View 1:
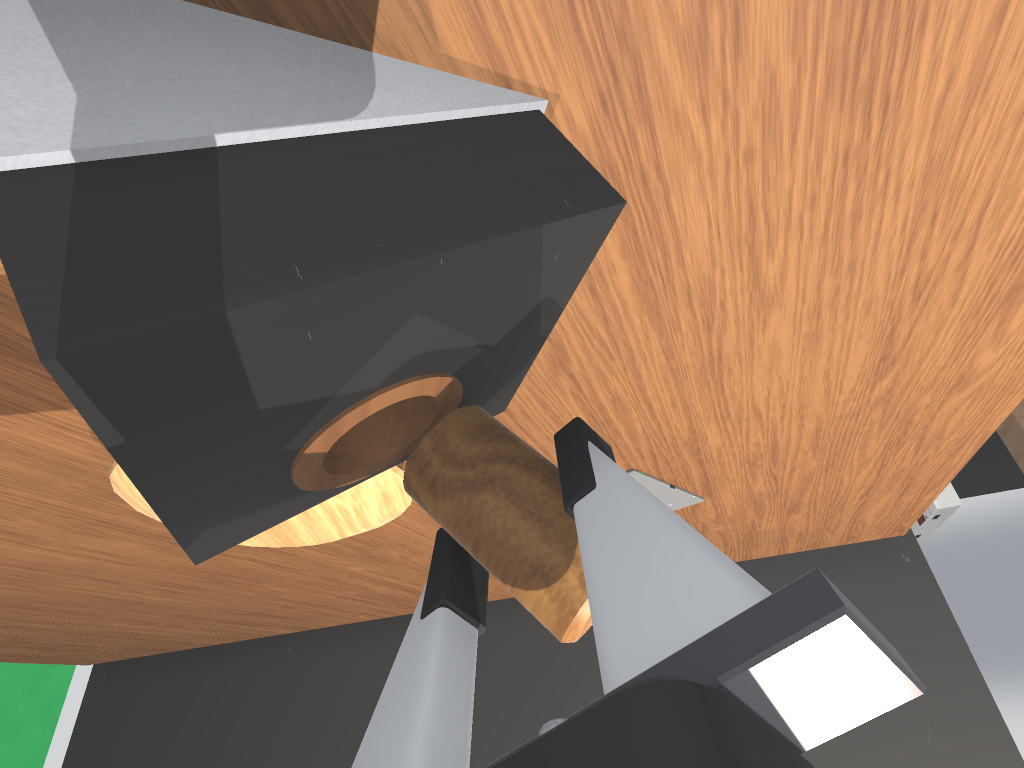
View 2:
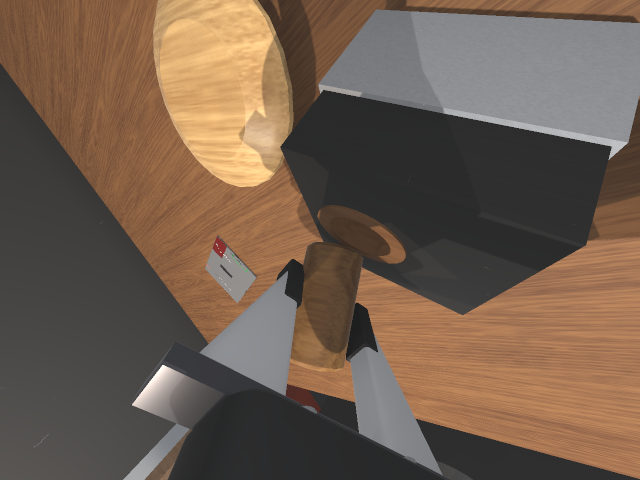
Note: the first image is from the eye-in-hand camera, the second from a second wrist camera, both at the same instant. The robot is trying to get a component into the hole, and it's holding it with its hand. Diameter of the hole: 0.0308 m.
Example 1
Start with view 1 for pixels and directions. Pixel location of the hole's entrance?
[384, 436]

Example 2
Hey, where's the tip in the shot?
[442, 447]

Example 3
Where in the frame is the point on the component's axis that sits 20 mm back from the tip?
[495, 493]

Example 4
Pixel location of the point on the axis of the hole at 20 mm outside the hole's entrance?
[428, 506]

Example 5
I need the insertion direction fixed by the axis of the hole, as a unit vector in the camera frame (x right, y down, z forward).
[-0.56, -0.77, 0.30]

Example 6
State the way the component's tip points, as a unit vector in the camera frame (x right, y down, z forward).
[-0.73, -0.53, 0.43]

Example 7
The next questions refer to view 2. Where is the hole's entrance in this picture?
[359, 237]

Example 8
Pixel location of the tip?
[335, 249]

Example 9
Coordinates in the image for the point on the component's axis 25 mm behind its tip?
[325, 297]

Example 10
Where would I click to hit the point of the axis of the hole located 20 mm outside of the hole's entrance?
[337, 274]

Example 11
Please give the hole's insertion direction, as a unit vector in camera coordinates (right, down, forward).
[0.50, -0.82, 0.28]

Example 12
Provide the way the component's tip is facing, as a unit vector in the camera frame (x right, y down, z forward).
[0.21, -0.95, 0.24]

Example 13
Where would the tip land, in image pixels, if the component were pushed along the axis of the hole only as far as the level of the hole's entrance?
[340, 241]

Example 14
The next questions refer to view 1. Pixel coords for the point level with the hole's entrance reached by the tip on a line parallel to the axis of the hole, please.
[432, 432]

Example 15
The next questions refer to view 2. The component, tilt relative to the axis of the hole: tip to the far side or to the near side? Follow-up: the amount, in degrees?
3° to the near side

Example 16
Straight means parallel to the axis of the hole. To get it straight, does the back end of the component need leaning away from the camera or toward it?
Toward the camera

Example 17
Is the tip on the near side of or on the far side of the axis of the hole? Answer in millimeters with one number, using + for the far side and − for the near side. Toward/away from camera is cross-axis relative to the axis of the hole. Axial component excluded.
18.8

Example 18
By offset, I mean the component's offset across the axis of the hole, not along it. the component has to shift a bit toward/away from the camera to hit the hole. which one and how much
toward, 18.8 mm

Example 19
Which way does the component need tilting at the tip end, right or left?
Right

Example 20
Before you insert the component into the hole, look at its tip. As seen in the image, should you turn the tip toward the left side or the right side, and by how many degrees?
The right side, 18 degrees
